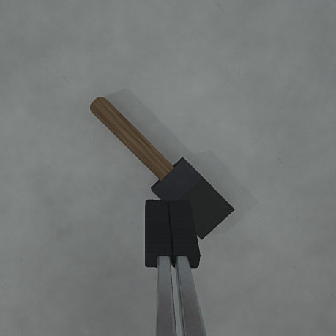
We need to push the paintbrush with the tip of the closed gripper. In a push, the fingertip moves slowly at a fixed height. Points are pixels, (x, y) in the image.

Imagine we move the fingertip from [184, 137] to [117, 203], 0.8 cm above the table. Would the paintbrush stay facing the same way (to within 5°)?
No.
